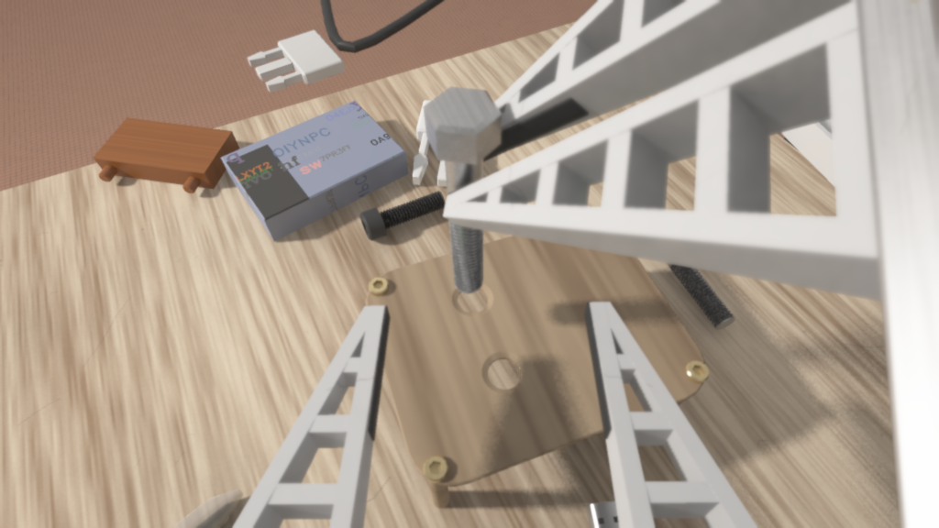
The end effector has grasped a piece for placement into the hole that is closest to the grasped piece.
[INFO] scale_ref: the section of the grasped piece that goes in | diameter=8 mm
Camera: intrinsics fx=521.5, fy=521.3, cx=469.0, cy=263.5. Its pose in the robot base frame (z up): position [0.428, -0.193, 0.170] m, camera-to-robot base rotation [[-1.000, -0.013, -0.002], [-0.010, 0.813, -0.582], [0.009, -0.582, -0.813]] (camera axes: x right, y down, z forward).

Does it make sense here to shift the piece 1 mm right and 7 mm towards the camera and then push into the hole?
Not yet. That move goes the wrong way. Move the piece 1 mm right and 7 mm away from the camera. Then slide it straight in.

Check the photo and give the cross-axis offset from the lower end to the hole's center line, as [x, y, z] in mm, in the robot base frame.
[-1.3, -6.7, 0.0]

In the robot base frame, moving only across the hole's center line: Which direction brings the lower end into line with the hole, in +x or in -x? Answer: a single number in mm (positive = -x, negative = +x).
+1

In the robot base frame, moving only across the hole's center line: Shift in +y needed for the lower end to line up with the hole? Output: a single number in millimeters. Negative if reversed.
-7

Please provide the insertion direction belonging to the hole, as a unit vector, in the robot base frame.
[0.00, 0.00, -1.00]
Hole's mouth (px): [472, 298]
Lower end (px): [468, 281]
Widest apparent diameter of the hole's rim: 31 px
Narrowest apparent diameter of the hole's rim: 26 px
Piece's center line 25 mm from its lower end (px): [466, 221]
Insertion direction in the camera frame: [-0.01, 0.58, 0.81]
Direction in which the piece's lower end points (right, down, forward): [0.02, 0.58, 0.81]
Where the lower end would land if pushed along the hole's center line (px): [468, 317]
